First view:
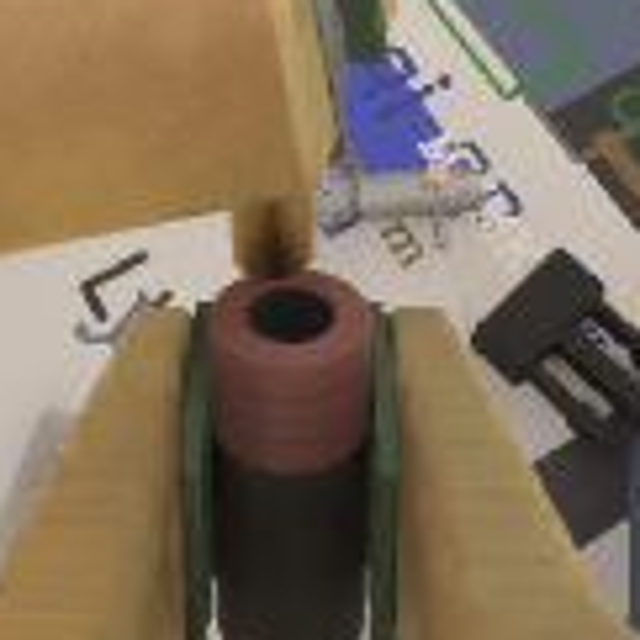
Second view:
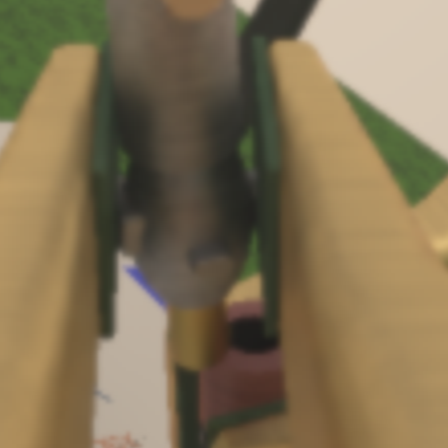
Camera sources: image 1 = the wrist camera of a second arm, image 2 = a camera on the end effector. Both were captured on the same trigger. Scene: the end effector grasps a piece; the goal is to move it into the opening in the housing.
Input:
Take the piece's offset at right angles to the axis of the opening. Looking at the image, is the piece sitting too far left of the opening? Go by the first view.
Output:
Yes
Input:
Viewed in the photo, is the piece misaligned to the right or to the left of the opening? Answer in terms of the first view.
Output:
Left
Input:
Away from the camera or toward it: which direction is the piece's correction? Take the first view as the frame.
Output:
Toward the camera.
